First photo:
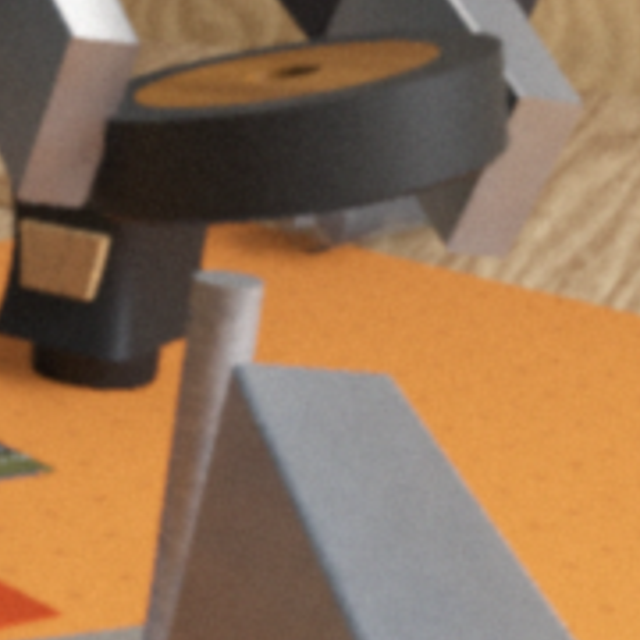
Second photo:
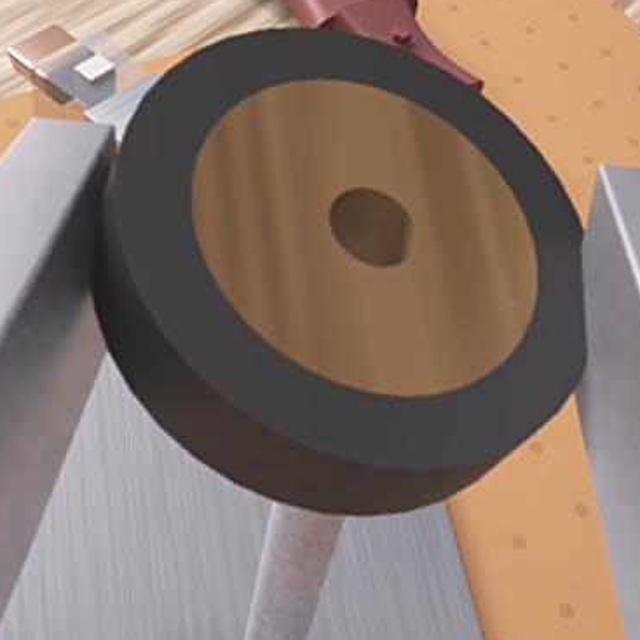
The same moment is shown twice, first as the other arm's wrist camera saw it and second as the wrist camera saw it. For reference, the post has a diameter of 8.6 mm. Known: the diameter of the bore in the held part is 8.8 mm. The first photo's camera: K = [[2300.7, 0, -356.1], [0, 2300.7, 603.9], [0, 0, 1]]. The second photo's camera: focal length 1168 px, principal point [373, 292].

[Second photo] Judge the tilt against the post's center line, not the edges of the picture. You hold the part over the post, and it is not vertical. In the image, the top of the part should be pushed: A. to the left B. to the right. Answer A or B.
A

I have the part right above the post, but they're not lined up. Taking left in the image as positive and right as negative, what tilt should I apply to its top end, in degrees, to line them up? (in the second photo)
14°

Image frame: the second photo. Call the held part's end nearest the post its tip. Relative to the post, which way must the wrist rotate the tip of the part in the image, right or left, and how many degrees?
Right, 14 degrees

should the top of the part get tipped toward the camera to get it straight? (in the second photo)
no

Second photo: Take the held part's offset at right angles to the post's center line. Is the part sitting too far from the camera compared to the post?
Yes

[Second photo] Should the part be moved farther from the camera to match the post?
No

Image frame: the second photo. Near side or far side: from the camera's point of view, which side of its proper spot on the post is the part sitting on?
Far side

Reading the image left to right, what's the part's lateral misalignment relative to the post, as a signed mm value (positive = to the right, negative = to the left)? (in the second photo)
-3.6 mm

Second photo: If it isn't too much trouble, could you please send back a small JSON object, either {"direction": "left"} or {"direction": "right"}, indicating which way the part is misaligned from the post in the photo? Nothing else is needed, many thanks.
{"direction": "left"}

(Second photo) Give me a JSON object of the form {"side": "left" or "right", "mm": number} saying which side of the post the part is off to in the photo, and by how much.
{"side": "left", "mm": 3.6}
